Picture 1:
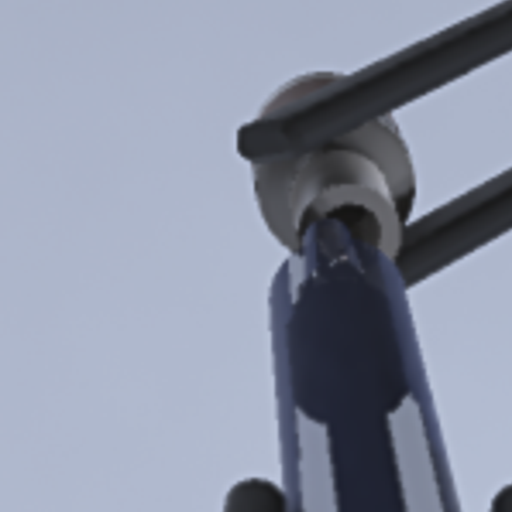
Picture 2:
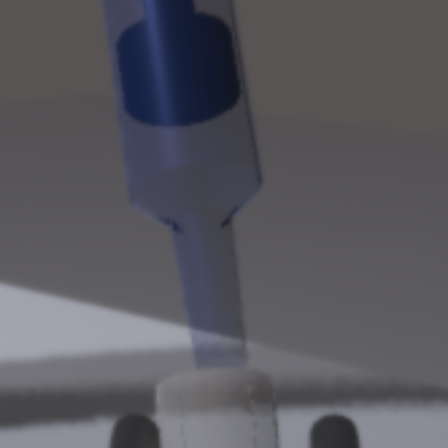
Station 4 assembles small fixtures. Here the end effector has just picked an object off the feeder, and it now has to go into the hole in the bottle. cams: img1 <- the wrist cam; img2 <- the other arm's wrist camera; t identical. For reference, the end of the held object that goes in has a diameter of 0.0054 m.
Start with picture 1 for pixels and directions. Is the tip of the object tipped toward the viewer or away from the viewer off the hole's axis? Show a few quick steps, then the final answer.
If it were straight, the object would be seen about 15° from end-on
It's seen about 19° from end-on
Its tail end leans 19 - 15 = 4° away from the viewer, so its tip points toward the viewer
=> Toward
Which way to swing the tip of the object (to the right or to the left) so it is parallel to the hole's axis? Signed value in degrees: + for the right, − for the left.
-2
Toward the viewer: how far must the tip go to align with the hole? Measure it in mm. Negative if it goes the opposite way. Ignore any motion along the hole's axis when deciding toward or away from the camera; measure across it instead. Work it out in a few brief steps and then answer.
Picture 1: tip at [327, 240], hole at [349, 234]
Picture 2: tip at [222, 364], hole at [214, 384]
Let g be the gap along the axis, d the offset away from picture 1's camera, and s the offset to the right in picture 1
s ≈ -2.1 mm
In picture 1 it looks 0.0 mm out along the axis: 0.27 g + 0.96 d + 0.02 s = 0.0
In picture 2 it looks 1.6 mm out along the axis: 0.96 g - 0.02 d + 0.27 s = 1.6
Solving: g = 2.2 mm, d = -0.6 mm
=> -0.6
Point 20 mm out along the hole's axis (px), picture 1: [366, 294]
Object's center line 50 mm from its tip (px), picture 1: [364, 465]
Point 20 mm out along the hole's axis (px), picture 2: [196, 165]
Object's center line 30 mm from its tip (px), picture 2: [176, 56]
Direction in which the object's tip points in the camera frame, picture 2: [0.14, 0.93, -0.33]
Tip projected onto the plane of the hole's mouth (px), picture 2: [224, 389]
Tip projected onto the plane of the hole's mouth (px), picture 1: [326, 234]
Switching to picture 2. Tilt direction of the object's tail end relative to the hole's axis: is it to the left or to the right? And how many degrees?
Left, 3 degrees
